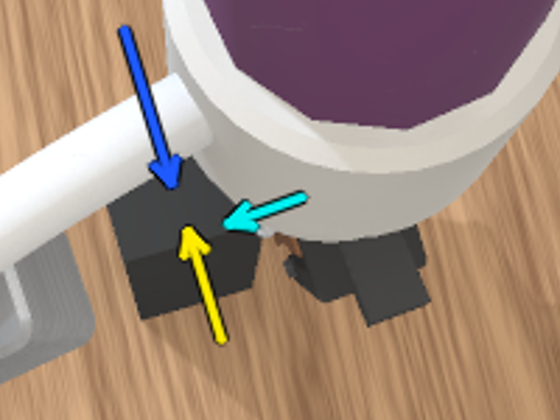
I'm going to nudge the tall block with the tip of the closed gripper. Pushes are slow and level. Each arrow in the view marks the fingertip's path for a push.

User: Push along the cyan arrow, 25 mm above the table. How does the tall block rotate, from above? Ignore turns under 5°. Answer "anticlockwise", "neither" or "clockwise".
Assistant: neither
